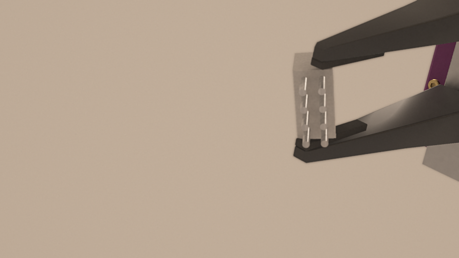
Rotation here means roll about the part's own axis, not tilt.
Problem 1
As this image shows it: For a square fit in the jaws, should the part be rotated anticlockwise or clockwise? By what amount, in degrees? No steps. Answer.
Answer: Clockwise, 14 degrees
